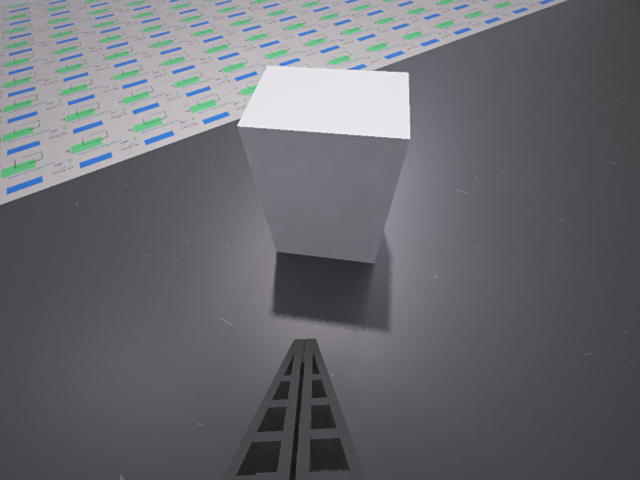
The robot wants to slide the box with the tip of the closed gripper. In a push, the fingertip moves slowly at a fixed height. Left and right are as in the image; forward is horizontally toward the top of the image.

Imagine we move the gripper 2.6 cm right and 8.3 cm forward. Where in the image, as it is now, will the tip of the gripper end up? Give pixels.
(348, 213)

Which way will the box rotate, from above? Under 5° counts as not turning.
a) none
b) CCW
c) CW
b
